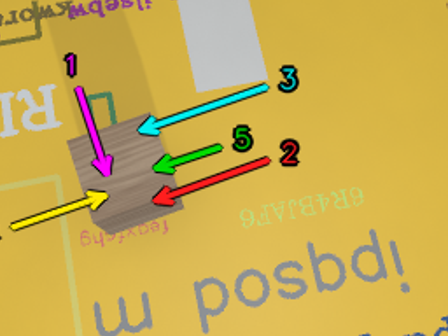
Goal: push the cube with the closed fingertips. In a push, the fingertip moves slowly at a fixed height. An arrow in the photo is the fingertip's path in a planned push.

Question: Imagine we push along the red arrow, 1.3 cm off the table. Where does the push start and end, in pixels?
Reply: From [267, 160] to [156, 200]

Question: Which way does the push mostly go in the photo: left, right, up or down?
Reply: left

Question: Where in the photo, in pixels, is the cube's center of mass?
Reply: [129, 177]

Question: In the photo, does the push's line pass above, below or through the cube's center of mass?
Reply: Below it

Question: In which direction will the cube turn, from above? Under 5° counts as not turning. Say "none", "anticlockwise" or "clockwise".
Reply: clockwise
